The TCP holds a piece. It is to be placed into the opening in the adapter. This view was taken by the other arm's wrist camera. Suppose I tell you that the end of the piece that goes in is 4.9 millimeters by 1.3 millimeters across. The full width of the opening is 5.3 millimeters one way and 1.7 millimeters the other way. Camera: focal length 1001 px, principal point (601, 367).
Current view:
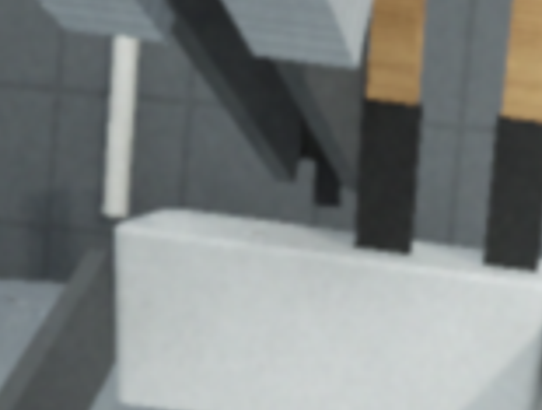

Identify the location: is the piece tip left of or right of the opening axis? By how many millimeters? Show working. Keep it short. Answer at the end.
Leading end at (326, 206), opening at (256, 233)
Gap along the axis ≈ 5.2 mm
Pushed straight in, it lands at (324, 234)
Its miss has a component of 68.7 px right
Scale that way ≈ 5.72 px/mm
Offset = 68.7 / 5.72 = 12.0 mm
So: 12.0 mm right
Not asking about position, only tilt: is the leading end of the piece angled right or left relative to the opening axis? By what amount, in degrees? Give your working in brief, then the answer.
Leading end at (326, 206)
10 mm back along its center line: (330, 151)
If it were straight, that would be at (328, 151)
The difference has a component of 1.4 px right
At about 5.68 px/mm, that's 1.4 / 5.68 = 0.2 mm
Its back end leans asin(0.2 / 10) = 1° that way, so its leading end points left
So: 1° left
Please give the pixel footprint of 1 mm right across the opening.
5.9
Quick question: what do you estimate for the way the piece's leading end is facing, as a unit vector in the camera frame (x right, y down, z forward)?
[-0.13, 0.97, 0.21]
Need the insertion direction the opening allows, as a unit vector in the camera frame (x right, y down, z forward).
[-0.13, 0.95, 0.29]
